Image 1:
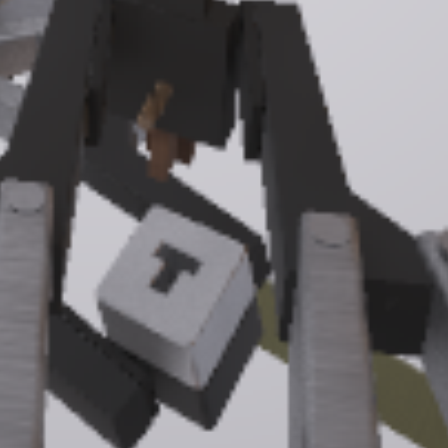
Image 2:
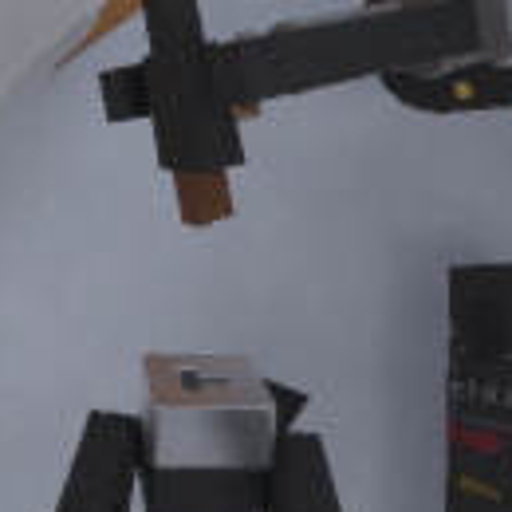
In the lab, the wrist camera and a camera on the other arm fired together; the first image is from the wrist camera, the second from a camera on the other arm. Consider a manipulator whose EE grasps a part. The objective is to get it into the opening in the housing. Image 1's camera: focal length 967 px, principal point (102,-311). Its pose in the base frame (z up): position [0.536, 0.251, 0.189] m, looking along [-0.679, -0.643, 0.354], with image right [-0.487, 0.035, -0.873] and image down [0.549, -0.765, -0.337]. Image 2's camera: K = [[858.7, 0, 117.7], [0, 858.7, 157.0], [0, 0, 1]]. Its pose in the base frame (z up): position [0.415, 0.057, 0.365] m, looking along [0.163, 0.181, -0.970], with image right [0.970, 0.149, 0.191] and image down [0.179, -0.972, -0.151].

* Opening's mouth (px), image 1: (170,270)
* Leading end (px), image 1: (165,164)
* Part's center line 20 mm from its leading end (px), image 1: (172,66)
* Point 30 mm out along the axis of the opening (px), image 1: (141,153)
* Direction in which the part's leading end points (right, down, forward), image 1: [-0.05, 0.97, 0.25]
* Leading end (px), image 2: (211,220)
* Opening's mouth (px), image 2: (205,378)
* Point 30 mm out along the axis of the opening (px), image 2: (216,225)
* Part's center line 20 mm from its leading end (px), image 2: (190,115)
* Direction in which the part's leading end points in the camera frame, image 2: [0.20, 0.98, 0.09]
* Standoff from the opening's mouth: 29.5 mm
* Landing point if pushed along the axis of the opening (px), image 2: (200,366)
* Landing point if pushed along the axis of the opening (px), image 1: (193,280)

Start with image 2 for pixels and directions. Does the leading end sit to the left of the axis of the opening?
Yes

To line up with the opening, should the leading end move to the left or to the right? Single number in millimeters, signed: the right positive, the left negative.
1.1

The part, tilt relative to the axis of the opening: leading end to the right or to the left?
Right

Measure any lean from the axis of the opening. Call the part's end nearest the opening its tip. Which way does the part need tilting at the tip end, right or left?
Left

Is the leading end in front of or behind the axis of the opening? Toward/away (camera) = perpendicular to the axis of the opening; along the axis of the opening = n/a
Behind

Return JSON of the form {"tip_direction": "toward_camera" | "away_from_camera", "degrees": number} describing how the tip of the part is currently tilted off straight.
{"tip_direction": "toward_camera", "degrees": 5.2}

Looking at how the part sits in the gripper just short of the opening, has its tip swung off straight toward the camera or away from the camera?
Its tip has swung 5.2° toward the camera.

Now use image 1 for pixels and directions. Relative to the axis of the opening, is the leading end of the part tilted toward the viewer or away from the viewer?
Toward
